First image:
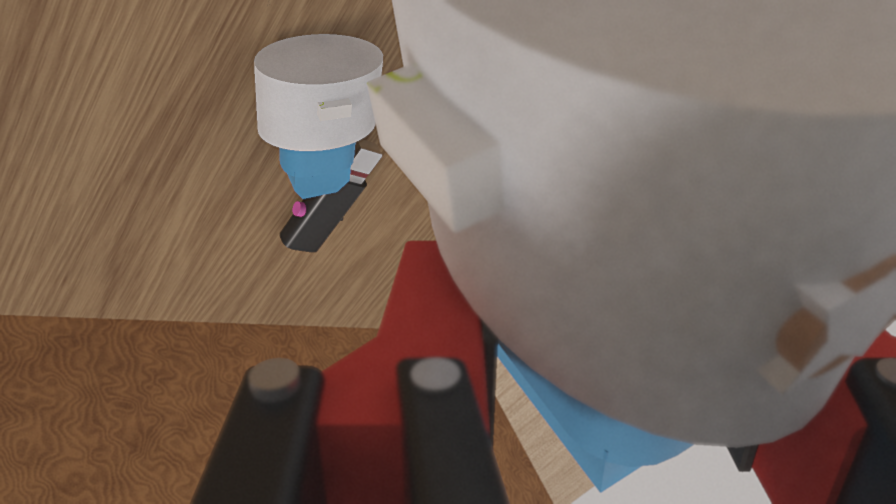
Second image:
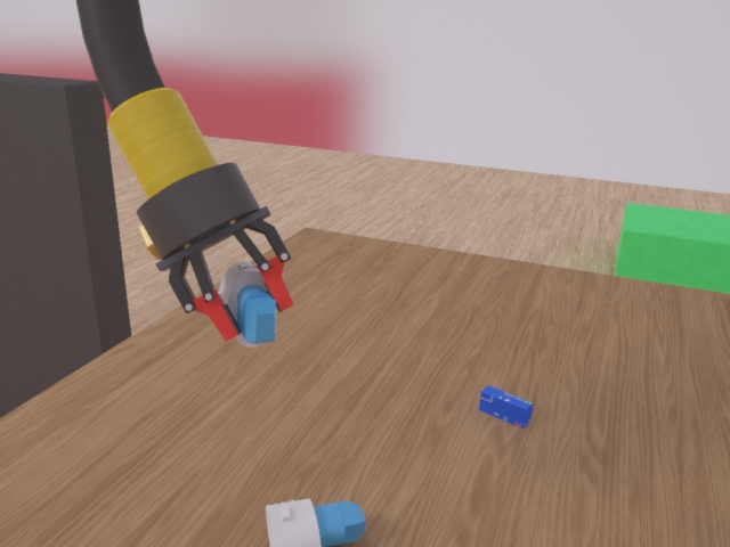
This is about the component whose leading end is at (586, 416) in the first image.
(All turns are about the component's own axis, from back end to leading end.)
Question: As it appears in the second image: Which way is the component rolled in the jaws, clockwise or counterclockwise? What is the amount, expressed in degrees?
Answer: Clockwise, 29 degrees
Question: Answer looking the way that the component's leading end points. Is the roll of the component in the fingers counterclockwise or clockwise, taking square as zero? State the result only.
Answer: Counterclockwise
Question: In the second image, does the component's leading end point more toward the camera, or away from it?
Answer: Toward
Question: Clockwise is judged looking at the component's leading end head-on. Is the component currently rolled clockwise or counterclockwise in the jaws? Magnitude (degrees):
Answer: Clockwise, 29 degrees
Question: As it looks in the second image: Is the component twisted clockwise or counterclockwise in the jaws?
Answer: Clockwise
